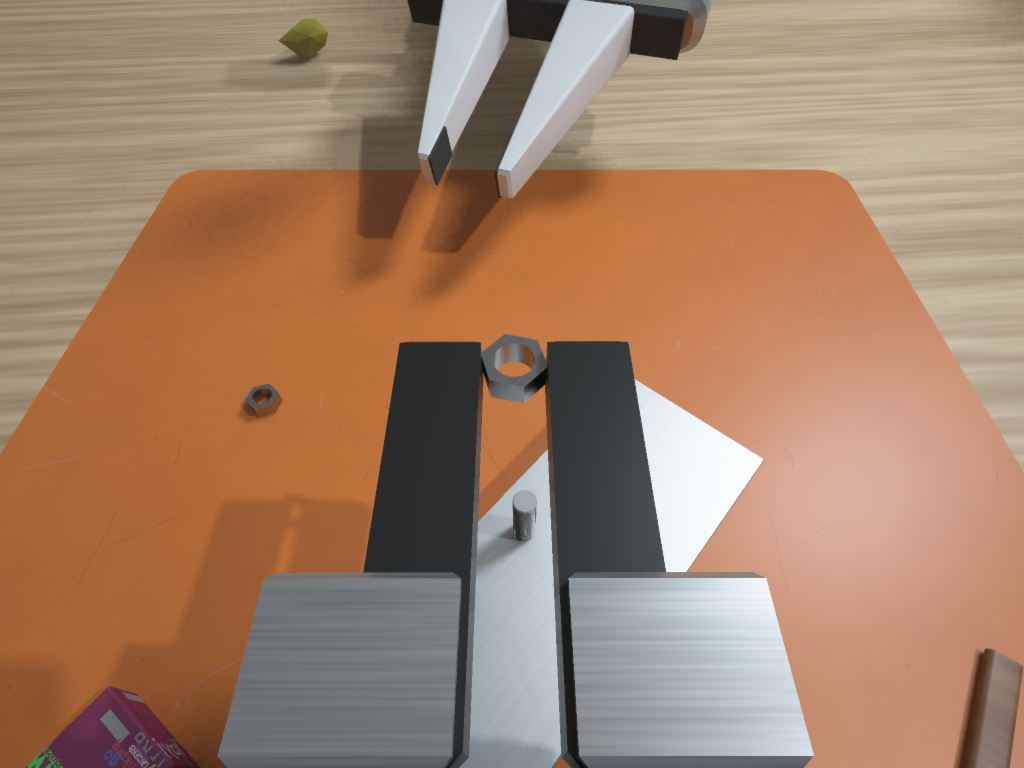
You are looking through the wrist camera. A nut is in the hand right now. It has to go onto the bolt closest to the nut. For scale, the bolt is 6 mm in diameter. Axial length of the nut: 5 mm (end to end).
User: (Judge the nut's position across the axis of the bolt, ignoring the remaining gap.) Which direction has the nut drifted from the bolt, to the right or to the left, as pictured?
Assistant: It has drifted to the left.
